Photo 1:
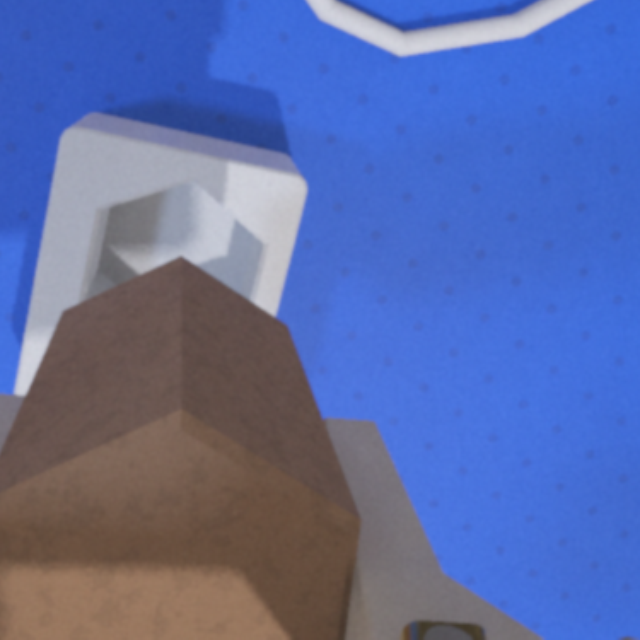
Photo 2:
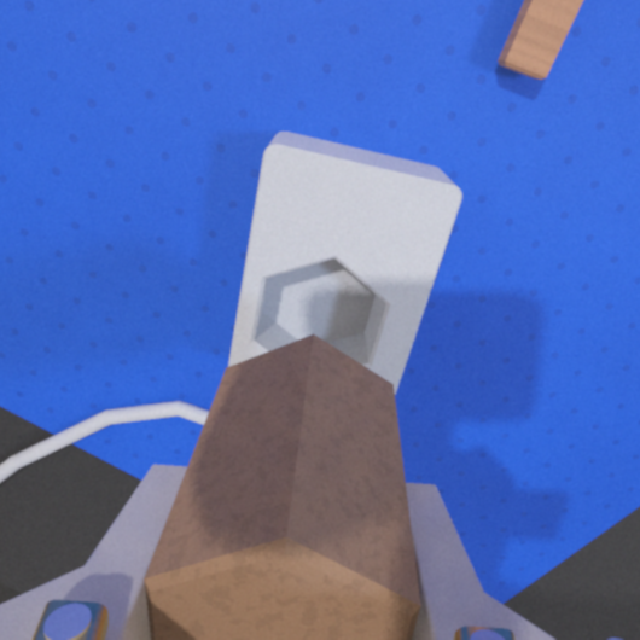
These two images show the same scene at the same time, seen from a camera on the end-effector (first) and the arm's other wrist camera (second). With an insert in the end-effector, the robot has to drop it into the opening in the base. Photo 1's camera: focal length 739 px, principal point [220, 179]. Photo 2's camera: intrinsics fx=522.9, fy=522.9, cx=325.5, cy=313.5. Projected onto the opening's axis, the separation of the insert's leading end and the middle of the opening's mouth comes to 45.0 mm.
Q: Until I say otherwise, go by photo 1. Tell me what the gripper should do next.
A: Roll the insert 8° clockwise, as seen from its rear end. Shift the insert 2.0 mm to the left and 1.4 mm toward the viewer. Then guide it straight in.
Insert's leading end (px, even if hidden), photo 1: [171, 375]
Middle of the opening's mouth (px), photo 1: [173, 272]
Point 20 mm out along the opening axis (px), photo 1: [168, 306]
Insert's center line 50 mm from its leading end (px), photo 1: [164, 615]
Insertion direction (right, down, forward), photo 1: [-0.02, -0.20, 0.98]
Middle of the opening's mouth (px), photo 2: [319, 323]
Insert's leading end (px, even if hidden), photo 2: [306, 411]
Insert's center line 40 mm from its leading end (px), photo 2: [286, 578]
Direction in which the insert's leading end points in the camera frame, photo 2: [0.04, -0.46, 0.89]
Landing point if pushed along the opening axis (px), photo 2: [312, 318]
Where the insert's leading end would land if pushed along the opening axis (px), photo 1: [181, 280]
